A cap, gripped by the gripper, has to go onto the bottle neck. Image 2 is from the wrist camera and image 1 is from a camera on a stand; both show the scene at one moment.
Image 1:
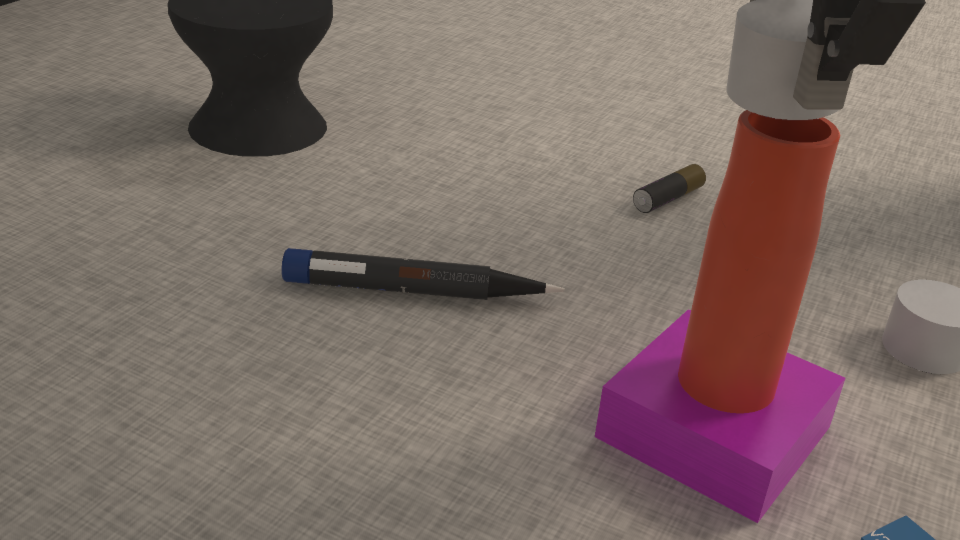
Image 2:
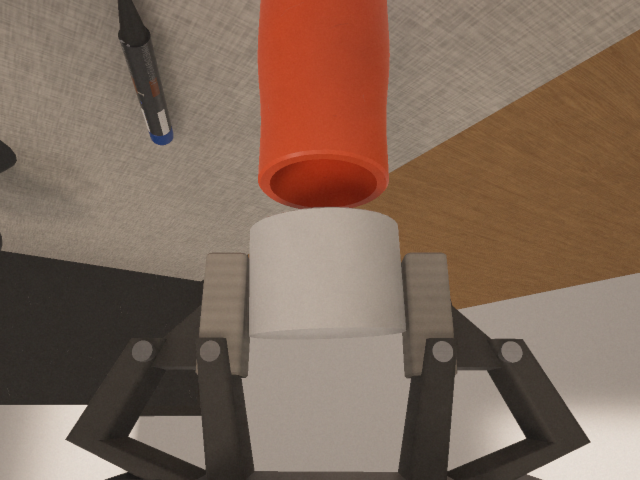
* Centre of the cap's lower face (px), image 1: [784, 94]
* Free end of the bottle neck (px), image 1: [789, 124]
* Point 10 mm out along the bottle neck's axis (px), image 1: [796, 96]
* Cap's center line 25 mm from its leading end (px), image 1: [797, 21]
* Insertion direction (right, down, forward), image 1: [-0.06, 0.84, 0.54]
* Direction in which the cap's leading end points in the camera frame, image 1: [0.01, 0.82, 0.57]
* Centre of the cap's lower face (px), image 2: [323, 231]
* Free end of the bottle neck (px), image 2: [323, 186]
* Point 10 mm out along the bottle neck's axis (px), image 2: [323, 222]
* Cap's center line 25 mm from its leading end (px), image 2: [327, 329]
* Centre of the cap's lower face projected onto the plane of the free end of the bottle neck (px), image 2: [323, 193]
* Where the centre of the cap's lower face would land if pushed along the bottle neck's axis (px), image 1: [777, 124]
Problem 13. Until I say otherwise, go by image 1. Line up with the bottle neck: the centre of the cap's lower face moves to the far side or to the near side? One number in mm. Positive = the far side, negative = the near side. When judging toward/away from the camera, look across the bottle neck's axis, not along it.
+1.9
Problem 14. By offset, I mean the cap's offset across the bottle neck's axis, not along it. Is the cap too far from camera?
No
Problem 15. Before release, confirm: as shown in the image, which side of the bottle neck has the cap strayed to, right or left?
Left
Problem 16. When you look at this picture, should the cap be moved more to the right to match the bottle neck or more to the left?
right
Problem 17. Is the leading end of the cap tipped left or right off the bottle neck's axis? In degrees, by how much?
Right, 3°
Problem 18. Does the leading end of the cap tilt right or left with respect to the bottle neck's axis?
Right
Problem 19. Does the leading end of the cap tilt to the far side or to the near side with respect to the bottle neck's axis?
Far side
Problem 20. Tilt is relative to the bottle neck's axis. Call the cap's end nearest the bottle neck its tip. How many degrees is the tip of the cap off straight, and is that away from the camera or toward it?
4°, away from the camera
